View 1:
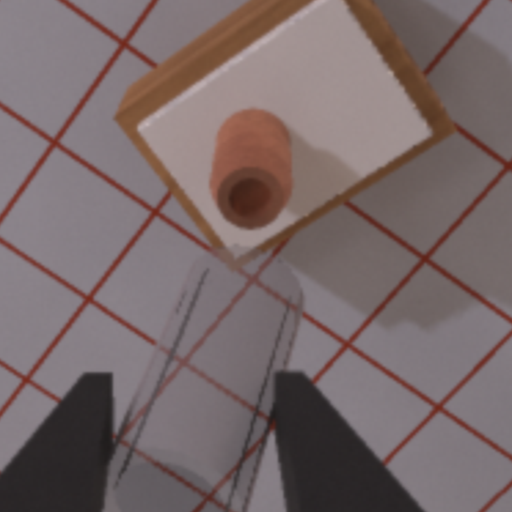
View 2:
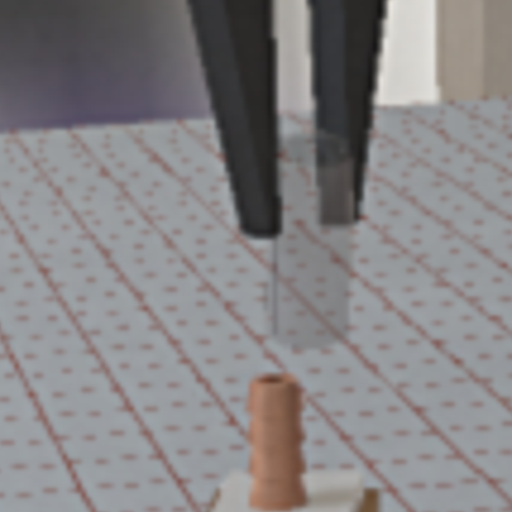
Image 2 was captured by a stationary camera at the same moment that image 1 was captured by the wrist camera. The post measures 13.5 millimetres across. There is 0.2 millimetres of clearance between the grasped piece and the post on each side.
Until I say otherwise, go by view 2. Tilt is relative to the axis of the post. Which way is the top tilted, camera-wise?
Toward the camera.
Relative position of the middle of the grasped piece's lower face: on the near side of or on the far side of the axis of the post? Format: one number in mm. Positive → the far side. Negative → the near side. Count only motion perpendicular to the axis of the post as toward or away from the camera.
-7.7
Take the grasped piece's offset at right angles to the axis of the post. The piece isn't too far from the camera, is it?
No, it isn't.
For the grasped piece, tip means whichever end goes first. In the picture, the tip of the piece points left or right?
left
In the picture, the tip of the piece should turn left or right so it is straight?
right
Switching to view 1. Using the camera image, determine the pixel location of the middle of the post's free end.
(250, 198)
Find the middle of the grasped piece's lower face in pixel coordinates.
(244, 295)
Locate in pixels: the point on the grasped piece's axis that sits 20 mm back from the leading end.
(213, 381)
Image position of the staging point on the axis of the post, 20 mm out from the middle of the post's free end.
(247, 247)
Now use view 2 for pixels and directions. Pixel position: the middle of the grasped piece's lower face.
(307, 329)
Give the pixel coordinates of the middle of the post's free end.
(274, 379)
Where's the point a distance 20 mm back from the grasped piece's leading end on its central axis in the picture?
(308, 247)
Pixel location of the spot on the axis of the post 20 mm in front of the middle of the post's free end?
(271, 290)
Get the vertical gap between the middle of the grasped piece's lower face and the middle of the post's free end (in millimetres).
12.7
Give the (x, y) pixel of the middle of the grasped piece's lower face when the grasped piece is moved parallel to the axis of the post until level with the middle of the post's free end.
(309, 386)
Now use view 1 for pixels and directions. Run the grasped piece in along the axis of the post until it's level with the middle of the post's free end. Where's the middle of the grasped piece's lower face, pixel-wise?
(246, 261)
